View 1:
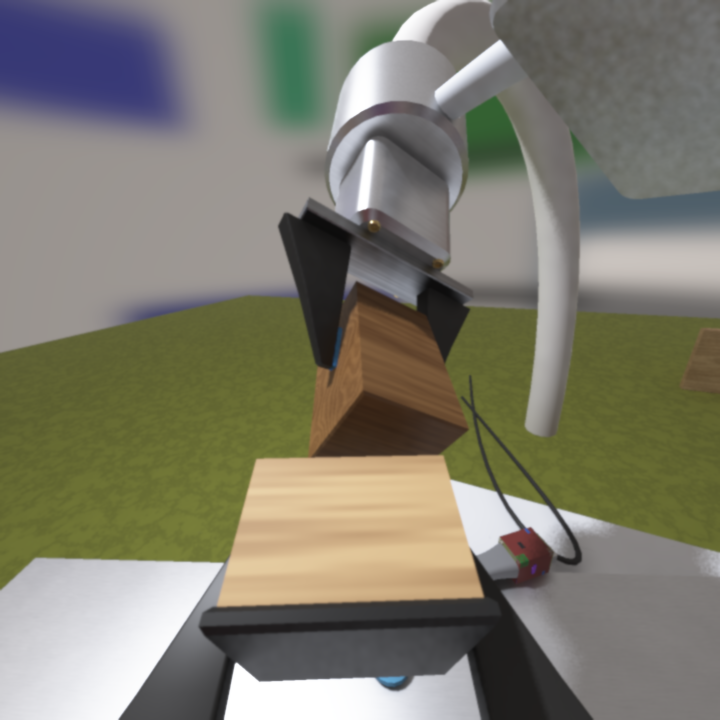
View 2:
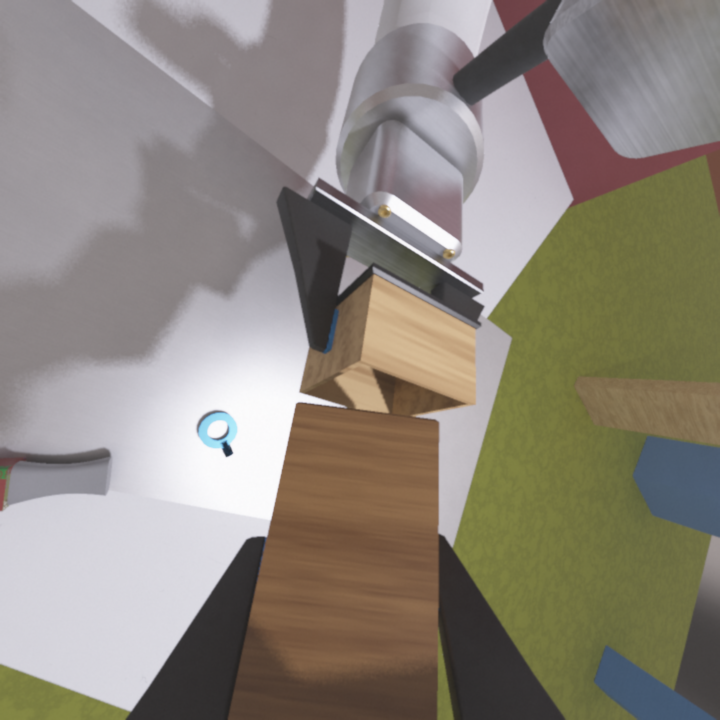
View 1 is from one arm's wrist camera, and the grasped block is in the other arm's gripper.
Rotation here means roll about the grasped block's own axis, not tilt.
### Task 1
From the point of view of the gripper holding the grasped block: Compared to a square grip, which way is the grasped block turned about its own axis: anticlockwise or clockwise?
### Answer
clockwise

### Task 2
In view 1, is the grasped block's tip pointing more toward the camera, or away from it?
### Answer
toward
